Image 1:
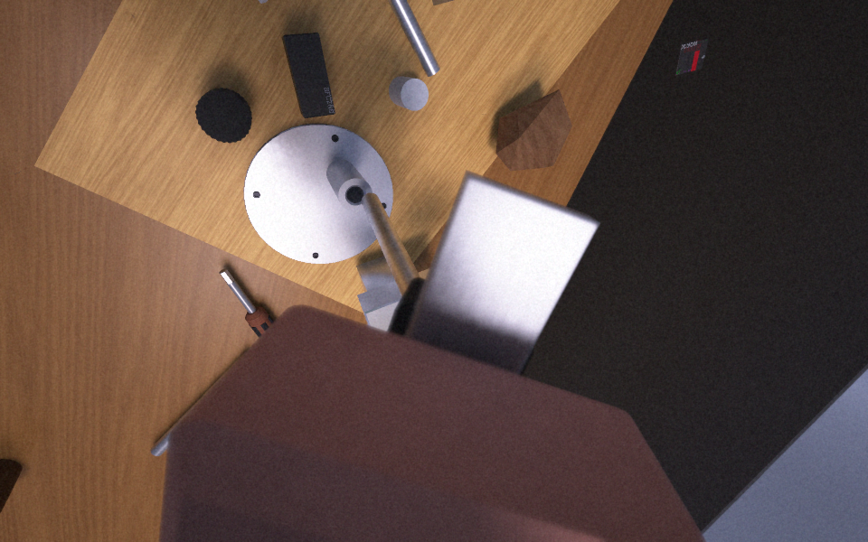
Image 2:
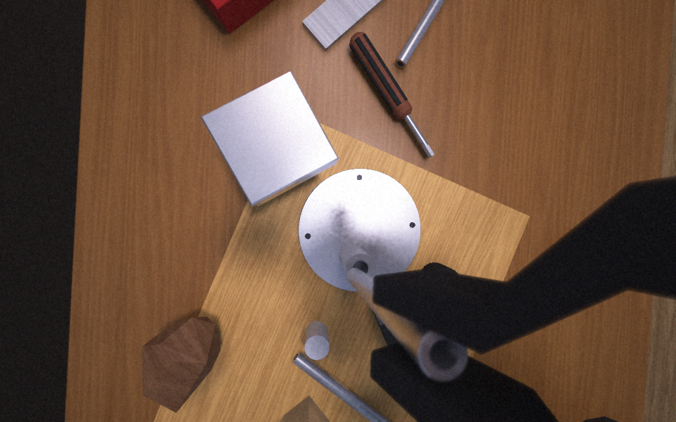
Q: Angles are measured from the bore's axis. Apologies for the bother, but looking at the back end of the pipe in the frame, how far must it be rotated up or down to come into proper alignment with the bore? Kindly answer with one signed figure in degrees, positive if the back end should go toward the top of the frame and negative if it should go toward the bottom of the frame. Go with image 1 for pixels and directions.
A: +6.3°
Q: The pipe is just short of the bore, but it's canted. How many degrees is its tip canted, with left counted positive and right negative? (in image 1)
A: -2.5°
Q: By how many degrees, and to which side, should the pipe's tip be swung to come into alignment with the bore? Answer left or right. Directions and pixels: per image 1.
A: 2.5 degrees, left
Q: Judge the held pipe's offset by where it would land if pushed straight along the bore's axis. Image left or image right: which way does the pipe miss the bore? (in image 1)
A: Image right
